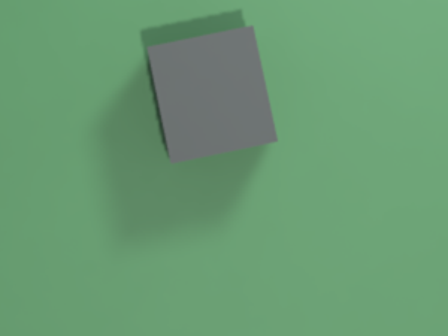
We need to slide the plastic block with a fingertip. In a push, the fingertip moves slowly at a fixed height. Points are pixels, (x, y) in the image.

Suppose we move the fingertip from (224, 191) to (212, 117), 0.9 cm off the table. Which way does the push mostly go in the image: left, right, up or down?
up

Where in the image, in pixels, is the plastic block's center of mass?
(210, 96)

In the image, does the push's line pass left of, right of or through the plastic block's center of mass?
Through it

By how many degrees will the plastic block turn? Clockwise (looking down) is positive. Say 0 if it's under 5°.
0
